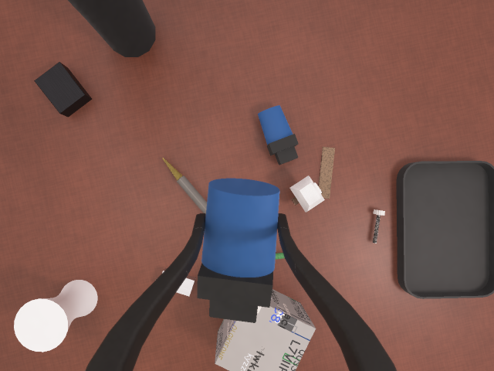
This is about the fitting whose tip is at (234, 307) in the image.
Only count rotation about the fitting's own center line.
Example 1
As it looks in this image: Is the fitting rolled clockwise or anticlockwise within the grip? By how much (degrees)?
Clockwise, 6°

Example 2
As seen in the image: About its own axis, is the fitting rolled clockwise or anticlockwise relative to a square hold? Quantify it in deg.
Clockwise, 6°

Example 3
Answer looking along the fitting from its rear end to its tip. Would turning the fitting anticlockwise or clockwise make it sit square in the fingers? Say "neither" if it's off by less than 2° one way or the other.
Anticlockwise

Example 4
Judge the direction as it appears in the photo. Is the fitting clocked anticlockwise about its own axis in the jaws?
No
